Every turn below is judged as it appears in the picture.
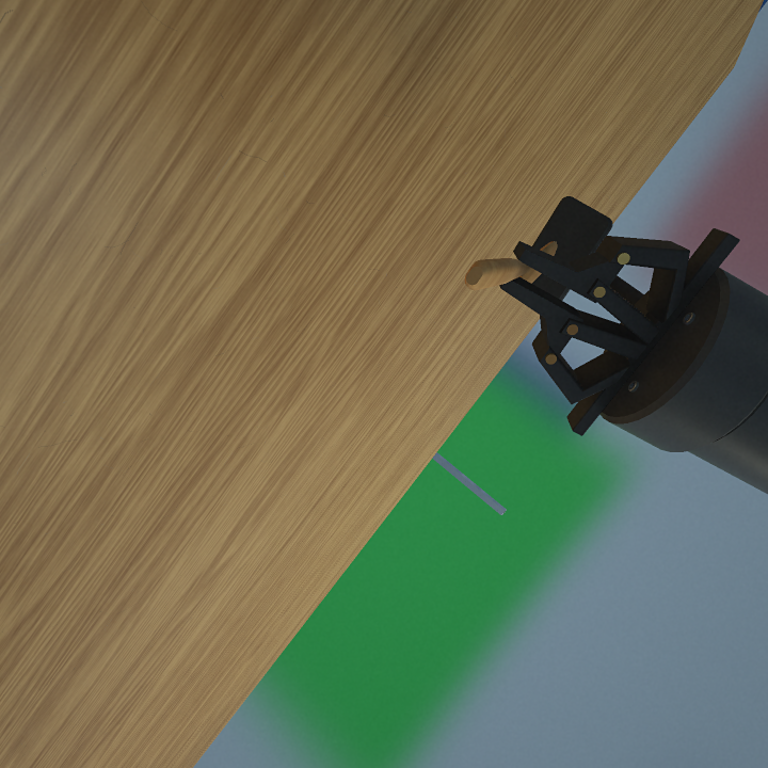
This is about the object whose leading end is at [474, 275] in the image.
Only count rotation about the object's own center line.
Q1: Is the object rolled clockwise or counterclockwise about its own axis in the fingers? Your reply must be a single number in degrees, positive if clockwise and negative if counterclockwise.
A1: 4
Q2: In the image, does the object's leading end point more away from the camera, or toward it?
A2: Toward
